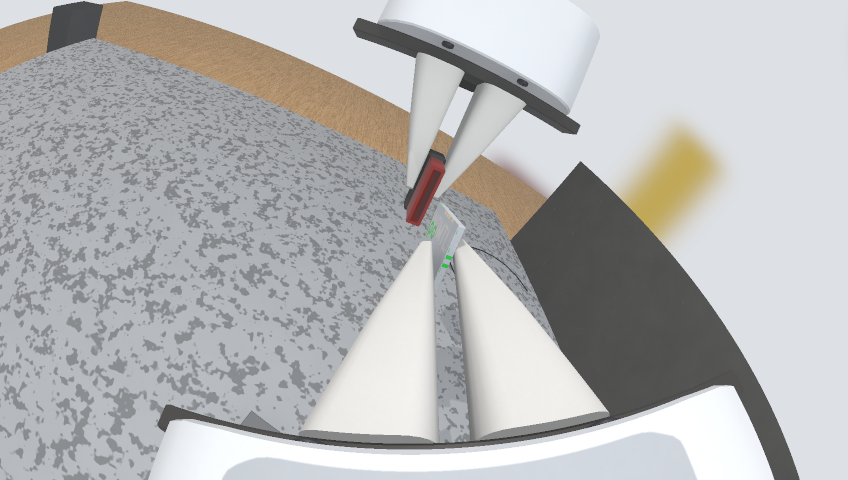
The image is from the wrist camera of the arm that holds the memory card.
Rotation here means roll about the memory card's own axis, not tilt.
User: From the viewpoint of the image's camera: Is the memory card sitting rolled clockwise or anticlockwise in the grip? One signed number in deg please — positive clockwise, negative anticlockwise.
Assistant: 27
